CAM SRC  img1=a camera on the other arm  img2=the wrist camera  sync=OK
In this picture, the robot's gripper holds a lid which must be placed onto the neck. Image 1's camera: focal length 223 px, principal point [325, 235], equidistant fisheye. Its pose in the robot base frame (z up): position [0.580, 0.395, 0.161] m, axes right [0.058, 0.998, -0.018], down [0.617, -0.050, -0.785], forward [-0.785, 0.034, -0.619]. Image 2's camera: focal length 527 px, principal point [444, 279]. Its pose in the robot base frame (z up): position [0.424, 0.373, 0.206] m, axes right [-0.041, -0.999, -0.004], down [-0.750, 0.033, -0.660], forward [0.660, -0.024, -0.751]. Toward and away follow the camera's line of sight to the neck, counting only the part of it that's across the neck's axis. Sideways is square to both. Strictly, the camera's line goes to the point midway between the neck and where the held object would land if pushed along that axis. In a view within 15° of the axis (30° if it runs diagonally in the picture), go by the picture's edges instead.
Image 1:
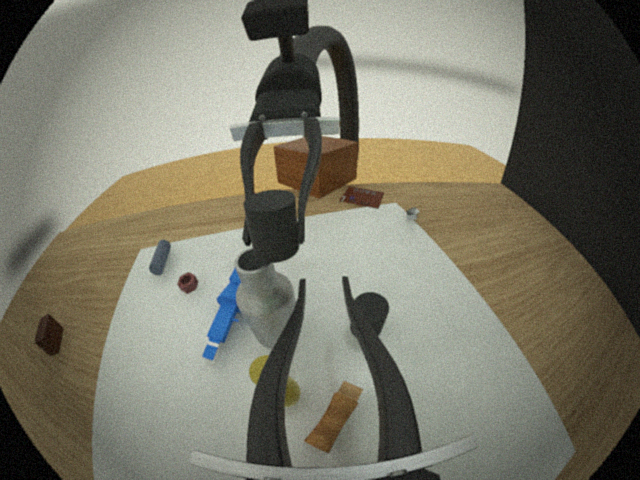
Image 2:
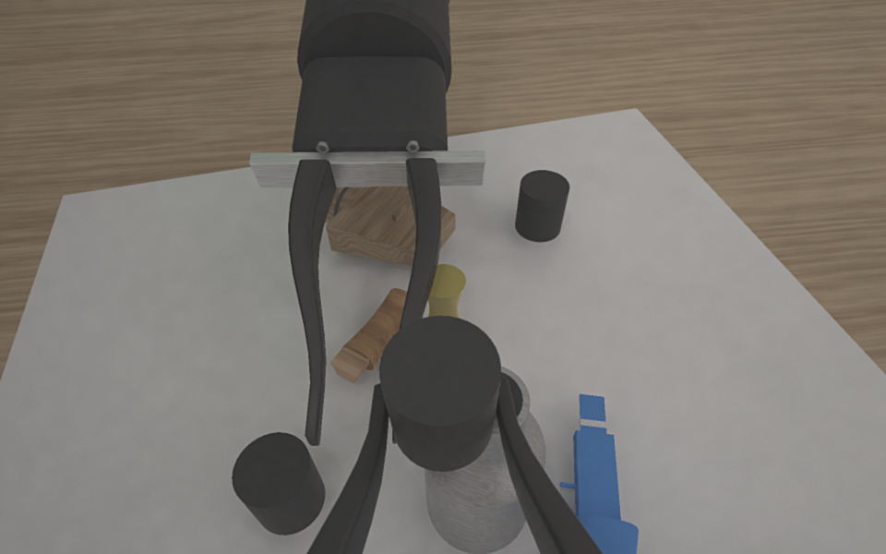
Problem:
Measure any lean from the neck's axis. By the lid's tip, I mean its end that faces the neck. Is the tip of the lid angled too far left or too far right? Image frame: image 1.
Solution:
Too far left
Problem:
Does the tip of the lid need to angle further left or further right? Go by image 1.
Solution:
Further right
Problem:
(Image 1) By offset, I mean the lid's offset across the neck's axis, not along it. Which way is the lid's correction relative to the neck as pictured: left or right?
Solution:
Left
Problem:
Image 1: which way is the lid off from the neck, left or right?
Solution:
right
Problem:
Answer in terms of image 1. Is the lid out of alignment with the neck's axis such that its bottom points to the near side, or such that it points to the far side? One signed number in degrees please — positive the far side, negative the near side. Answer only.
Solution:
-4
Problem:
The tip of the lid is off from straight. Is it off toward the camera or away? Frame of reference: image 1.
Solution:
toward
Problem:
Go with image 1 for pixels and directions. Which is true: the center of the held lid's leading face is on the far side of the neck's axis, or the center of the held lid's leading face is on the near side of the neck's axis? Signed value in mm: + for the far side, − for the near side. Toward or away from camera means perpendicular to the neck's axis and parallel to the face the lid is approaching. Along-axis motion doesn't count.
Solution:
2.4
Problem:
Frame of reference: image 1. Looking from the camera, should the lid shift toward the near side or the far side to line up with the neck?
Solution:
Near side
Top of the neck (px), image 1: [252, 259]
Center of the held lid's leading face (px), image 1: [276, 248]
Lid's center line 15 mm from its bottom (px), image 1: [272, 225]
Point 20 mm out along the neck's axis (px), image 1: [243, 230]
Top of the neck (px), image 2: [490, 397]
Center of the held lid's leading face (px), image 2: [442, 420]
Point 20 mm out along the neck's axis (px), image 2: [495, 357]
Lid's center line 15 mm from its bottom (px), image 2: [441, 396]
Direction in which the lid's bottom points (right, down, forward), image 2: [0.02, 0.60, 0.80]
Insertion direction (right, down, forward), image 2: [0.00, 0.66, 0.75]
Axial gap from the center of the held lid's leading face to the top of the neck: 1.4 mm
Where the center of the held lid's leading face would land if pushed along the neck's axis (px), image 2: [442, 423]
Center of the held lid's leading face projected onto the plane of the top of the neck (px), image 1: [276, 250]
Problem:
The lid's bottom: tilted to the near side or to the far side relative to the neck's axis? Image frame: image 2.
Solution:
Far side
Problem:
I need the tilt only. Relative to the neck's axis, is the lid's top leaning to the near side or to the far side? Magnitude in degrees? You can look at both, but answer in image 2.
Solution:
5° to the near side
